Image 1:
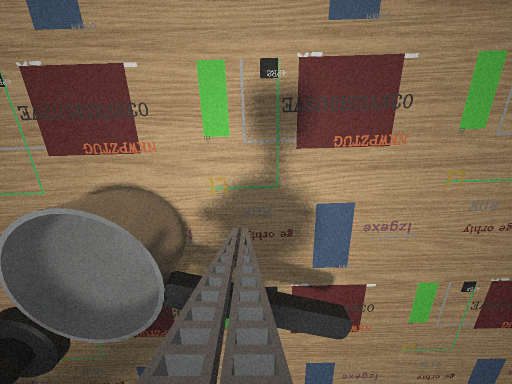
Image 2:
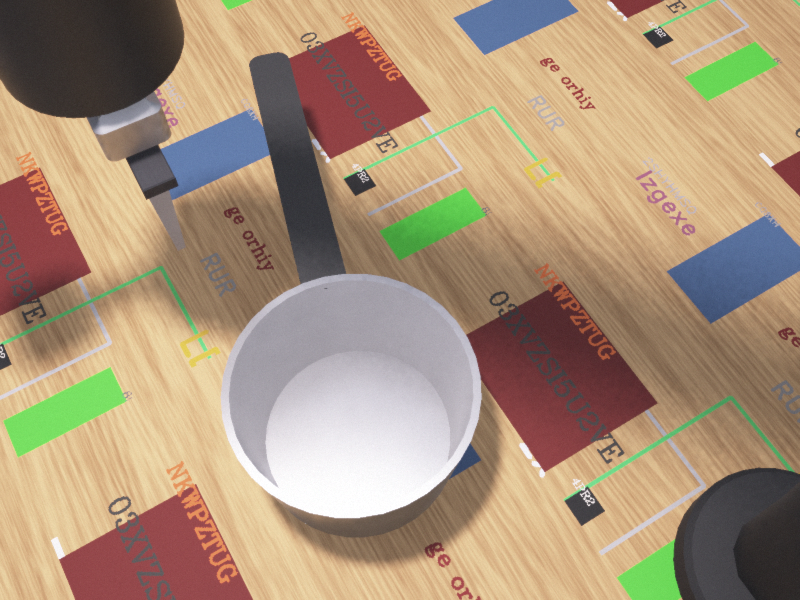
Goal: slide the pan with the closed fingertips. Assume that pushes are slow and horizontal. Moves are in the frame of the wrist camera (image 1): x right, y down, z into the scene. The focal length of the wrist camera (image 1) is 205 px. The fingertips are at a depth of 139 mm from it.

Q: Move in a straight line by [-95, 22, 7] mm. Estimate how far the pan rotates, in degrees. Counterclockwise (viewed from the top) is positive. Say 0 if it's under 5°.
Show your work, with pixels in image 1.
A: The push goes from [240, 230] to [107, 259].
In image 1, it goes mostly left.
The center of mass is at [131, 253]. Projected to the push's height, it's at [105, 279].
The push's line passes above the center of mass.
Pushing left, above the center of mass, turns it counterclockwise.
Answer: 18

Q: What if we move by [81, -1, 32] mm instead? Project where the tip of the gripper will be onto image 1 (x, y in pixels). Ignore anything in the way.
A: [339, 221]

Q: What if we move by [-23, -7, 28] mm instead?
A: [214, 215]

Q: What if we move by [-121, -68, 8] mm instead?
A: [71, 133]

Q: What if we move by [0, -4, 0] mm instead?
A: [240, 224]
